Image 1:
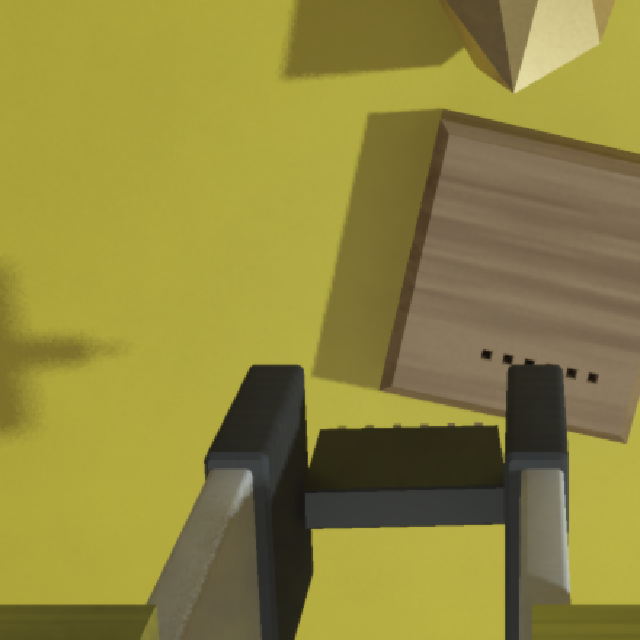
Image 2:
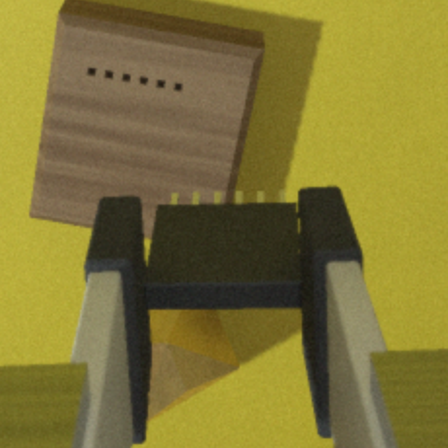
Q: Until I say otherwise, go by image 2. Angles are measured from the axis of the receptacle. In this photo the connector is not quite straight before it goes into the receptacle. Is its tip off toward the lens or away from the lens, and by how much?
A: Toward the lens, 4°

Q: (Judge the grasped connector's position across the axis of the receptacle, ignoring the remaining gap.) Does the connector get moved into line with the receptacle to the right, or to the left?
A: left

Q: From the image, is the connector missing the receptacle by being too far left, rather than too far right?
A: No

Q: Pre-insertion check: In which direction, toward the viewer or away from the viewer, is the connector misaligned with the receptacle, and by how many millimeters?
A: Away from the viewer, 2.9 mm

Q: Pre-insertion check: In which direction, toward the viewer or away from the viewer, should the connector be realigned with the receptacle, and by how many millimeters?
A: Toward the viewer, 2.9 mm

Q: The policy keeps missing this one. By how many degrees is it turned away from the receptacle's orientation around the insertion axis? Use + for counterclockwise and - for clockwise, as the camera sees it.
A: 13°

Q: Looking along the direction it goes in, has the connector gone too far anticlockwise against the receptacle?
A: Yes

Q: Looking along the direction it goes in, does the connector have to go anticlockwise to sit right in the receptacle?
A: No
